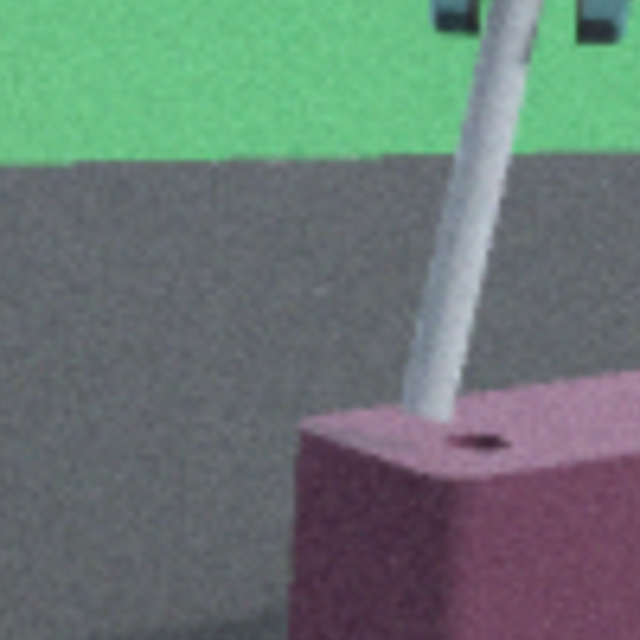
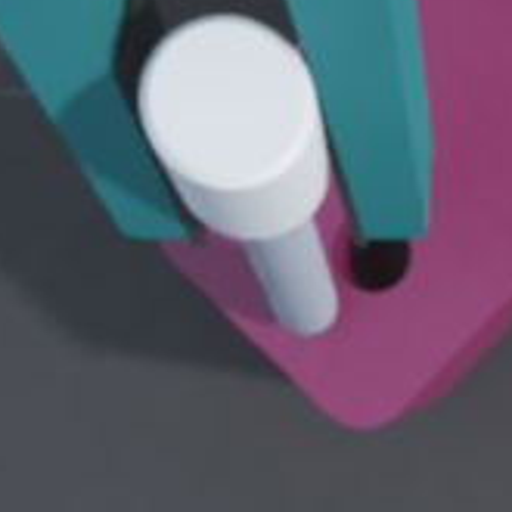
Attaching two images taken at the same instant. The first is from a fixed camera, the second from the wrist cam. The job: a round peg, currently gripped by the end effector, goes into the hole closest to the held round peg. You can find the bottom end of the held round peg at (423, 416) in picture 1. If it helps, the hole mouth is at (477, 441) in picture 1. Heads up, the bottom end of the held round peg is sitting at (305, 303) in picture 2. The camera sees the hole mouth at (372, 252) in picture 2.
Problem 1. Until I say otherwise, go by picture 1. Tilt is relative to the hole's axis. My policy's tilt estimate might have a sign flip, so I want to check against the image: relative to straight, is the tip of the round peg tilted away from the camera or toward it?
The tip is tilted toward the camera.

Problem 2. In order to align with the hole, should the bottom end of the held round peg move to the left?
No

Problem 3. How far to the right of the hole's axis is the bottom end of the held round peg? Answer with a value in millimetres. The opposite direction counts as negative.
-5.2

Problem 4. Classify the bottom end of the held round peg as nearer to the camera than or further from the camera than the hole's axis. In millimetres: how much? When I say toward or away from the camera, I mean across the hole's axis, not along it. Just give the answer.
Nearer, 3.6 mm

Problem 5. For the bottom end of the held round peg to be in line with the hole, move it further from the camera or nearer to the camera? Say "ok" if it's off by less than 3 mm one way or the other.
Further

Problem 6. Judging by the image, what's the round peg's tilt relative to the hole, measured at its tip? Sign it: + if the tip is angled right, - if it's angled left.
-9°

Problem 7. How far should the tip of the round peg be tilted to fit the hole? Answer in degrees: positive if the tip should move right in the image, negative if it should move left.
+9°
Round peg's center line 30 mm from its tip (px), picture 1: (493, 106)
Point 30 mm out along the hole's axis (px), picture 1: (495, 133)
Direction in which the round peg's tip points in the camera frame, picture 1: [-0.21, 0.97, 0.06]
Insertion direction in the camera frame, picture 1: [-0.04, 0.97, 0.25]
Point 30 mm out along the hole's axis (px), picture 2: (290, 254)
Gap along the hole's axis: 3.1 mm
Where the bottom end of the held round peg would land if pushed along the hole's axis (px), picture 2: (314, 302)
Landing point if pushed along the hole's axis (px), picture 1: (422, 448)
